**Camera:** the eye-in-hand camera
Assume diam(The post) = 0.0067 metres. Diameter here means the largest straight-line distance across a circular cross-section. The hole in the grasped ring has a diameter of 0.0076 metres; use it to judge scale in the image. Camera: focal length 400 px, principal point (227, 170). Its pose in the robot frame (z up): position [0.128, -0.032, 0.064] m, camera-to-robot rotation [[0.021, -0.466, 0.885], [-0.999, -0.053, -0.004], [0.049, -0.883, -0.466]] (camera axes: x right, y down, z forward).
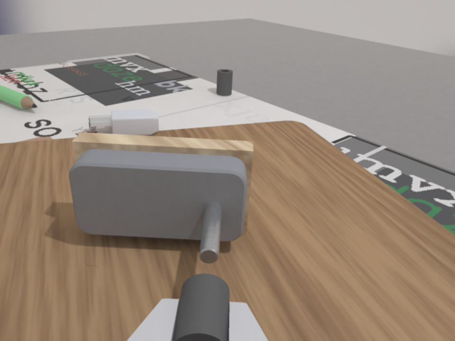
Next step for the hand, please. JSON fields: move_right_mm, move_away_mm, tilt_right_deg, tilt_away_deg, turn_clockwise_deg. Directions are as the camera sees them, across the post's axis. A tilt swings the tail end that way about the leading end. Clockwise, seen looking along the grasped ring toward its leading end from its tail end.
{"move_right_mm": 0.0, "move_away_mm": 0.0, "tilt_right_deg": 0, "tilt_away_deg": 0, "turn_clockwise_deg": 0}
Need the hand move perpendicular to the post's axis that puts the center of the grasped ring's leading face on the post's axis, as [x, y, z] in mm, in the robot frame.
[0.0, 0.0, 0.0]
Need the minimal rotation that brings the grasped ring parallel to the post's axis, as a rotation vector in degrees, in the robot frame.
[0, 0, 0]
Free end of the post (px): (208, 256)
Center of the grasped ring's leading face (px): (205, 291)
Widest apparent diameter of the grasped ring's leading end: 48 px
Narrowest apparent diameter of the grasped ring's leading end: 36 px
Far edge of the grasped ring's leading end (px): (203, 308)
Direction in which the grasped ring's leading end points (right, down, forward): [0.02, -0.46, 0.89]
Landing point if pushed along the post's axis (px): (208, 256)
